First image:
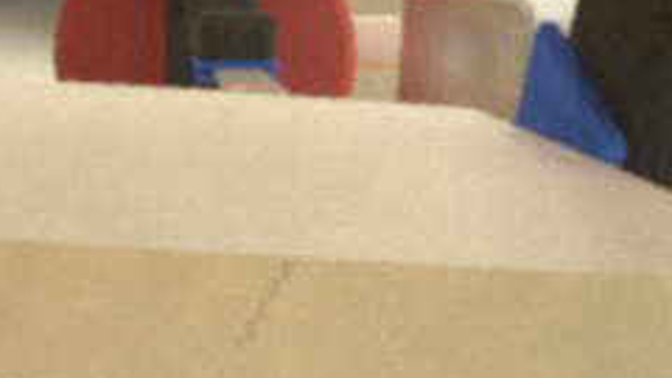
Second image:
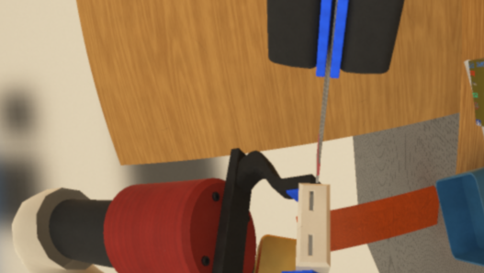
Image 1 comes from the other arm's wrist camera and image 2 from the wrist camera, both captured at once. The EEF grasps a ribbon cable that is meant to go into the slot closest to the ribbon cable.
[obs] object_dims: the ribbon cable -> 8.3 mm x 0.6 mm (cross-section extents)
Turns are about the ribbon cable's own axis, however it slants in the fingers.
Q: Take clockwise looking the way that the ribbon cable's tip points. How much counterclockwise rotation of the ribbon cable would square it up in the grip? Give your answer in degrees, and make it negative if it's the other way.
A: -4
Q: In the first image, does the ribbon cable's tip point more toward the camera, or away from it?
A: Toward
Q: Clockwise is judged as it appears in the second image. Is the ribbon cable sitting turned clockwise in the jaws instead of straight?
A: No
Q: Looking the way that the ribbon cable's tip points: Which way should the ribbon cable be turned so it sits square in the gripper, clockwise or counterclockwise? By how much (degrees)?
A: 4° clockwise
